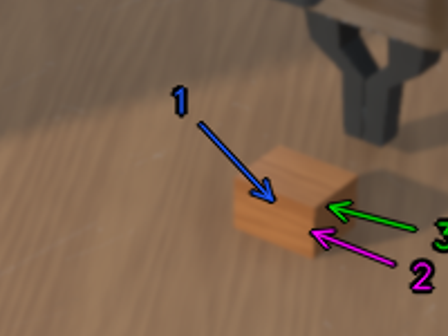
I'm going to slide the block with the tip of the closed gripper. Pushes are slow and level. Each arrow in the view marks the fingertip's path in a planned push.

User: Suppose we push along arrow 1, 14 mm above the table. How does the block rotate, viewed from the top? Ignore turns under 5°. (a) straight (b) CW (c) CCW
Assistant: c
